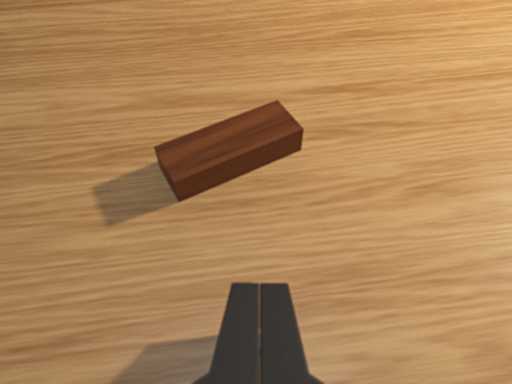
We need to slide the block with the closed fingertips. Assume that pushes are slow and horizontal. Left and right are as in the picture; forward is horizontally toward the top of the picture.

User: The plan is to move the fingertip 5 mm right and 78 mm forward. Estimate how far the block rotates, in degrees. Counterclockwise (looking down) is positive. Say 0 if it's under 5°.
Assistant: 29

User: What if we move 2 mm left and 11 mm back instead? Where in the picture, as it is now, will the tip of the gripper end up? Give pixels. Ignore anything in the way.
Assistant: [252, 337]

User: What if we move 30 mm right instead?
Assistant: [352, 304]

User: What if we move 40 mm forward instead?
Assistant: [259, 204]

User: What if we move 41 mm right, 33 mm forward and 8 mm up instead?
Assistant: [374, 205]
